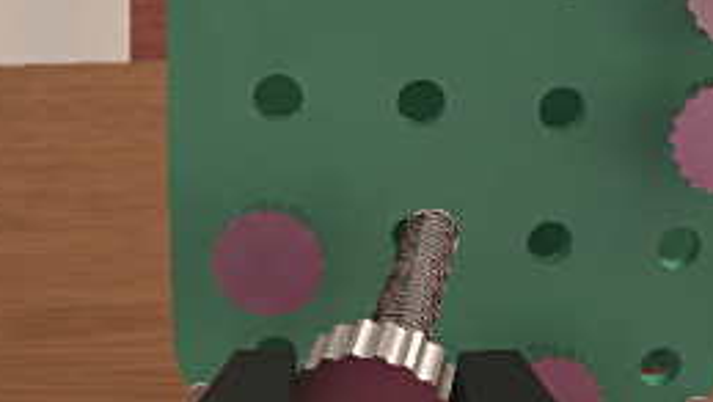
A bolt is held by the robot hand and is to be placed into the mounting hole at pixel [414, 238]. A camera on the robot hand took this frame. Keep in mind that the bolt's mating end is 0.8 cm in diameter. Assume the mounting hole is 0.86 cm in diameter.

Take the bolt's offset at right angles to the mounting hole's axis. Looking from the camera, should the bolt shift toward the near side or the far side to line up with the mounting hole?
Far side
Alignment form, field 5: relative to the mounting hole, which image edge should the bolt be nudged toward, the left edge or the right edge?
Left edge
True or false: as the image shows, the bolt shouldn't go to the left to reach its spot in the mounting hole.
False
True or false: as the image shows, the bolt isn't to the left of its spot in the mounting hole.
True
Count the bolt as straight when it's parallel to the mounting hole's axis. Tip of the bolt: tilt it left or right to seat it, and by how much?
Left by 15°
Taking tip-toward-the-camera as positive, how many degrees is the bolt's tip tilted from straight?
13 degrees
